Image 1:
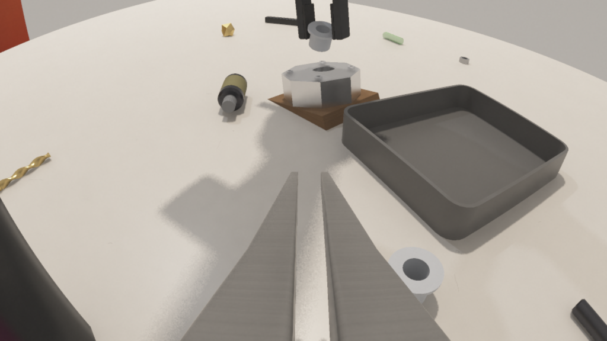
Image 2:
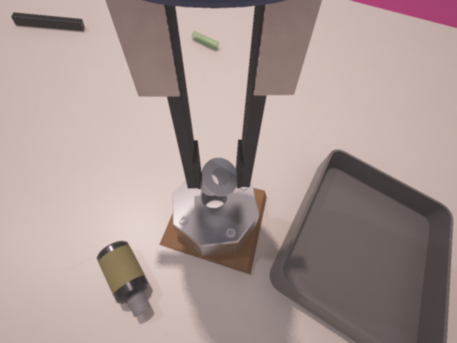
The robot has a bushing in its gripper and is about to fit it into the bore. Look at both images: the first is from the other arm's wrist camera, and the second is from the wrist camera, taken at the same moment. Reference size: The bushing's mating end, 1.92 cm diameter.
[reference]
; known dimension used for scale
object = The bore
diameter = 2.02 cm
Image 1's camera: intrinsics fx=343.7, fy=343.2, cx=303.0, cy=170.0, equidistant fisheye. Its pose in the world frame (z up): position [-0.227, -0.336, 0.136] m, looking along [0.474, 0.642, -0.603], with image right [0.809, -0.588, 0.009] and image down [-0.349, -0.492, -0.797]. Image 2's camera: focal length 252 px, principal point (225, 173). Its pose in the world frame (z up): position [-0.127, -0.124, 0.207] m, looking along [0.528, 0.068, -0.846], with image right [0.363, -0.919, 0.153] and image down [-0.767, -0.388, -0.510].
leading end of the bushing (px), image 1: (319, 45)

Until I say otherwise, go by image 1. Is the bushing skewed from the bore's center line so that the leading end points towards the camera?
no

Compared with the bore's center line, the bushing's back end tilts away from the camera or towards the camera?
towards
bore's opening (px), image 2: (213, 195)

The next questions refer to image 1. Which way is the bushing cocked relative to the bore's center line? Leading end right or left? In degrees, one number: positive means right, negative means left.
-13
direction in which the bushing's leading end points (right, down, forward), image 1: [-0.14, 0.53, 0.84]
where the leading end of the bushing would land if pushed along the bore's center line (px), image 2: (211, 196)
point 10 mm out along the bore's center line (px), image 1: (322, 57)
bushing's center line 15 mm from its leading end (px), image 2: (219, 177)
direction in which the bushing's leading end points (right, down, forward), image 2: [-0.43, 0.26, 0.86]
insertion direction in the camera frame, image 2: [-0.01, 0.55, 0.84]
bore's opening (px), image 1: (323, 68)
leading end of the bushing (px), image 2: (210, 182)
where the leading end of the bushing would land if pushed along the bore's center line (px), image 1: (321, 68)
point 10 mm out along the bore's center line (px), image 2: (213, 189)

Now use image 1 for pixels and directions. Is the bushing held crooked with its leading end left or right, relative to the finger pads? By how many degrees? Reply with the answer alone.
left, 24°
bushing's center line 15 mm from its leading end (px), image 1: (322, 31)

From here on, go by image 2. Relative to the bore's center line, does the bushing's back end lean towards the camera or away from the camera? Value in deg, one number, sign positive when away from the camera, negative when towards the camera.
-18

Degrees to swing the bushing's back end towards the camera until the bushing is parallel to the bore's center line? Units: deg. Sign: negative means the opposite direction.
-18

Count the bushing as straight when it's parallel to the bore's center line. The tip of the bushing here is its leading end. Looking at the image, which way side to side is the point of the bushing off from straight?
Left
